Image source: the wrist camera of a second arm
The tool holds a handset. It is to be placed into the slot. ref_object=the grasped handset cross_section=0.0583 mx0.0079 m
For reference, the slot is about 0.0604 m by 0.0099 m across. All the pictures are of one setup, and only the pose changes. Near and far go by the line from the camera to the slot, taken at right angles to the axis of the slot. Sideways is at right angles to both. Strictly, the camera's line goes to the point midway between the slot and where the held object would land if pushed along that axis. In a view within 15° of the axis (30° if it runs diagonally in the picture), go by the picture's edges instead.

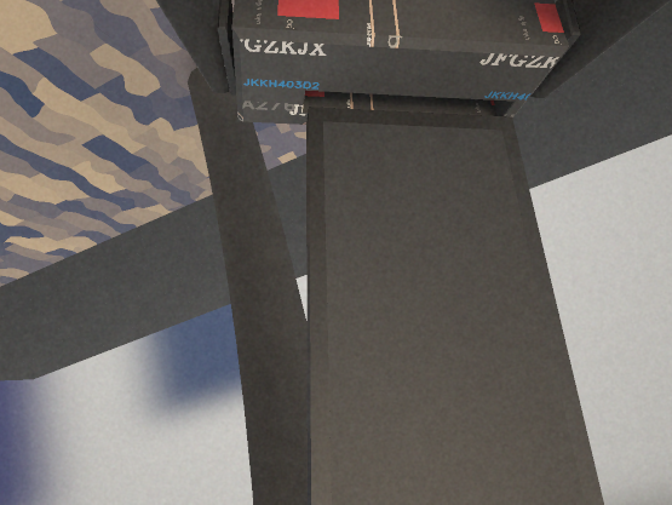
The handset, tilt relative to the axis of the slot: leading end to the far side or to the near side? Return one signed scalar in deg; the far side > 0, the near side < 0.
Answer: 0
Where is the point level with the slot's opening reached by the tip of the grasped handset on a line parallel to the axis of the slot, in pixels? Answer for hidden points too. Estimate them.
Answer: (406, 107)

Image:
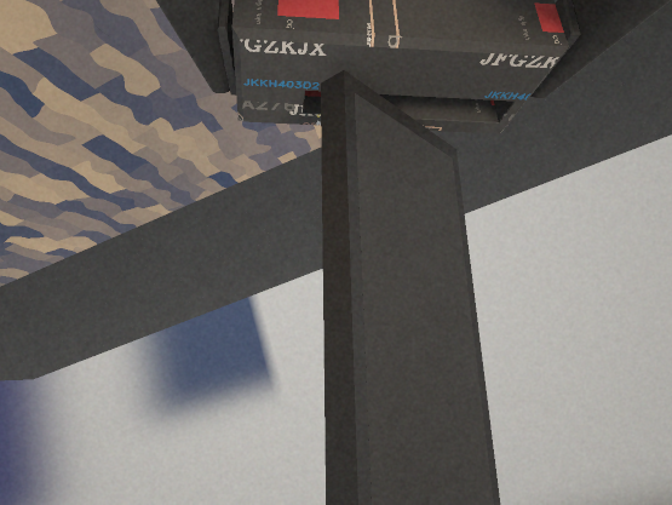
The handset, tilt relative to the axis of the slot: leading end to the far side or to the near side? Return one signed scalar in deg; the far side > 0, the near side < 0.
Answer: -5
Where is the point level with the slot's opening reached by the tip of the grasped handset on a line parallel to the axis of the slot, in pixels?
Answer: (395, 113)

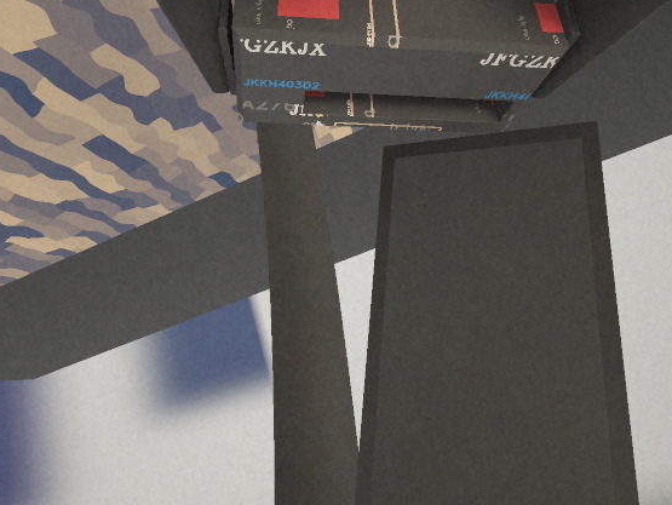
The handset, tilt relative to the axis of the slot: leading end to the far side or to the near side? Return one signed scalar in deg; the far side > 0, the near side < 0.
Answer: -1
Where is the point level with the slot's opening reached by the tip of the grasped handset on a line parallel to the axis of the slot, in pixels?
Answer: (478, 123)

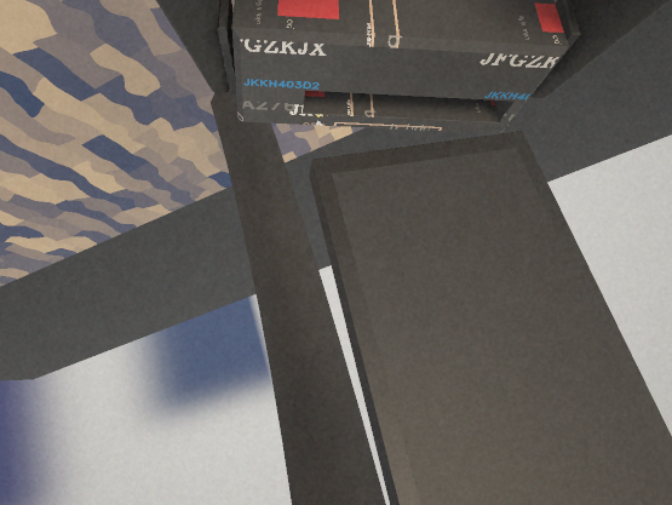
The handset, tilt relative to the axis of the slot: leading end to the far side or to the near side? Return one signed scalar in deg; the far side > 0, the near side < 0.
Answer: -4
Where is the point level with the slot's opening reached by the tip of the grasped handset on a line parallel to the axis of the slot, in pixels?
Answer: (409, 98)
